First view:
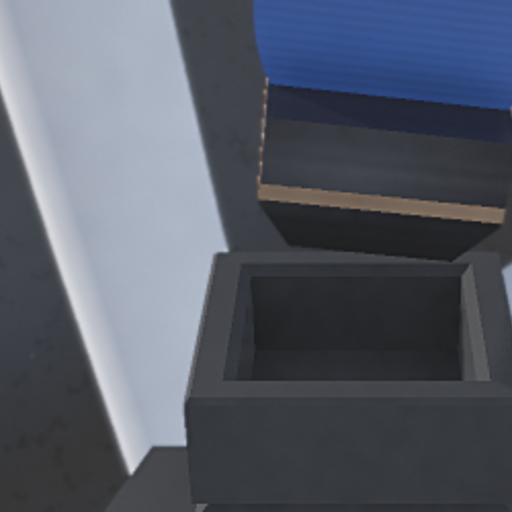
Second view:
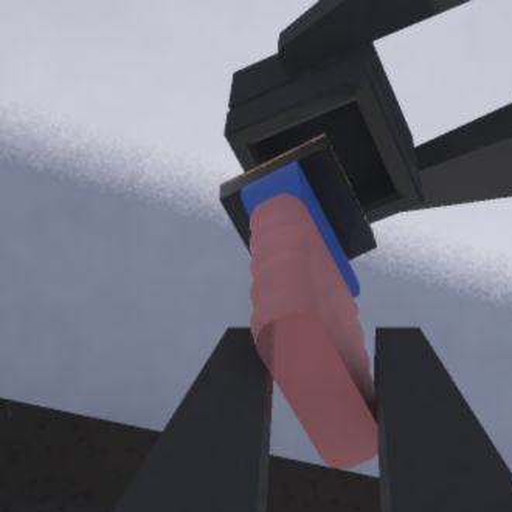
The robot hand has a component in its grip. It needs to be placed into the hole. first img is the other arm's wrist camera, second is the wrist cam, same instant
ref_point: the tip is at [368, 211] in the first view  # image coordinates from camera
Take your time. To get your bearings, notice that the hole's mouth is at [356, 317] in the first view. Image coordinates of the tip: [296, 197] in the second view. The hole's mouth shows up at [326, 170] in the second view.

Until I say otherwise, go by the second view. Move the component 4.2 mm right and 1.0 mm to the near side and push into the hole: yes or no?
No. Tilt the component's back end 3 degrees left and 9 degrees to the far side, pivoting on its tip. Then make that move, and guide it straight in.
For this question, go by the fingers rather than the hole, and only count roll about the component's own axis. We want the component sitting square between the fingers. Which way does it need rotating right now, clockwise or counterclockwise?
It needs rotating clockwise, by 26°.
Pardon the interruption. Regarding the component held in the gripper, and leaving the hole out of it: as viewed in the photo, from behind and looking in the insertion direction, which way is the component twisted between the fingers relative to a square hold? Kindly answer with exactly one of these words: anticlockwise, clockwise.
anticlockwise
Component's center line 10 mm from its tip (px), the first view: [389, 74]
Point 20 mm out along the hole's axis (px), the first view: [356, 21]
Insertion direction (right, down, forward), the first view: [0.00, 0.81, 0.58]
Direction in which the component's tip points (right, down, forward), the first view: [-0.12, 0.73, 0.67]
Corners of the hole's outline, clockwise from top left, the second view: [252, 145], [355, 102], [397, 195], [299, 233]
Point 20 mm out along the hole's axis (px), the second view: [328, 245]
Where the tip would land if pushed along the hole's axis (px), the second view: [296, 177]
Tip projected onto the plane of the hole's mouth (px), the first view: [368, 289]
